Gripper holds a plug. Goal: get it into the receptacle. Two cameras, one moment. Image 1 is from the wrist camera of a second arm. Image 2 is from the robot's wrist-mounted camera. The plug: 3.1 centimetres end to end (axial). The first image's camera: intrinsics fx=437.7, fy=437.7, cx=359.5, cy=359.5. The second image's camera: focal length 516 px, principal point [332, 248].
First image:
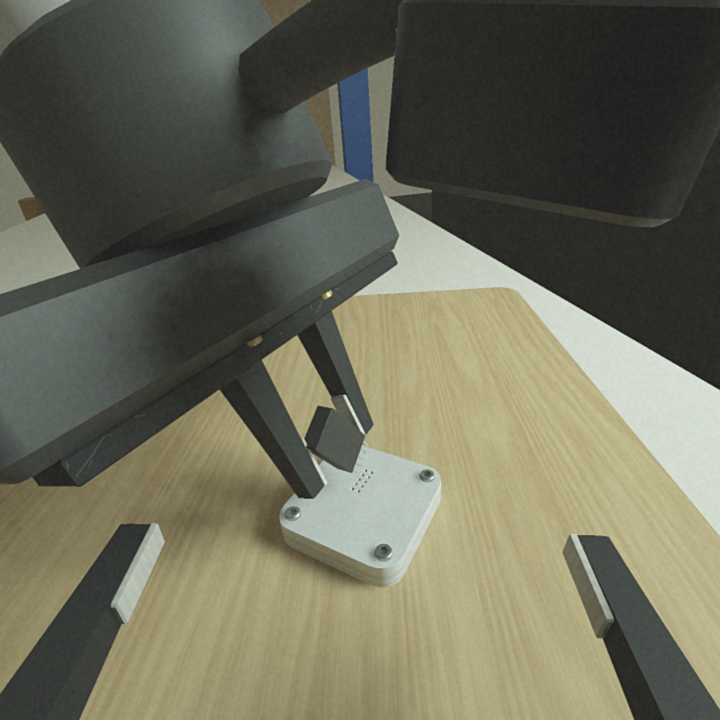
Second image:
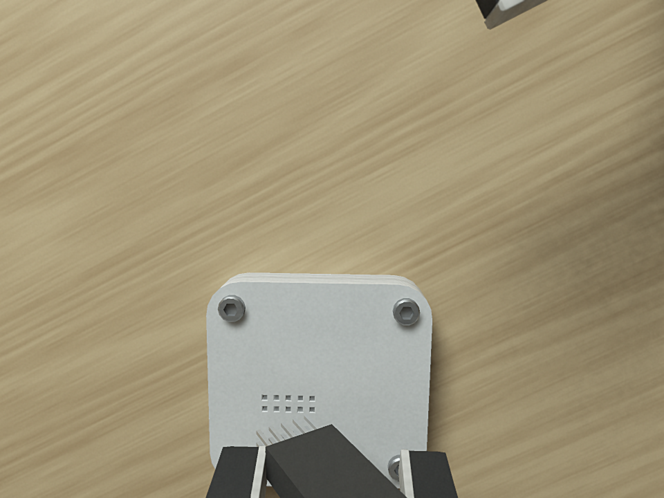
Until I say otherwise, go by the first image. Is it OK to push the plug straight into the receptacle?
Not yet. Swing the plug's back end 23.4° right and 26.4° away from the camera, pivoting on its leading end. Then slide it straight in.
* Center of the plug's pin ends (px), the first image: [360, 458]
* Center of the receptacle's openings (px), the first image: [362, 480]
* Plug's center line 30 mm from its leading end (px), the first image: [317, 427]
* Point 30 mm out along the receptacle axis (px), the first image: [356, 414]
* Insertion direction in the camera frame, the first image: [0.07, 0.87, 0.49]
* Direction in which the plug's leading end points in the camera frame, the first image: [0.43, 0.48, 0.77]
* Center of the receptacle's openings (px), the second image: [288, 403]
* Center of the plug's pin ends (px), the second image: [282, 429]
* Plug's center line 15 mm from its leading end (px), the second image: [323, 476]
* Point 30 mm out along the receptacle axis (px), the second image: [267, 491]
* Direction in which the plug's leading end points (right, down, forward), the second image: [-0.54, -0.25, 0.81]
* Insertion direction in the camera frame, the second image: [0.03, -0.16, 0.99]
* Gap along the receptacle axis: 10.9 mm
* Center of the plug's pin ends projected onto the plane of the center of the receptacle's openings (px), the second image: [288, 403]
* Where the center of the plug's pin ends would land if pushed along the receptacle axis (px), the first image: [362, 480]
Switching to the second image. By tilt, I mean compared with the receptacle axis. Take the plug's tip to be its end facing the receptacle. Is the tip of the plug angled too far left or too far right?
Too far left
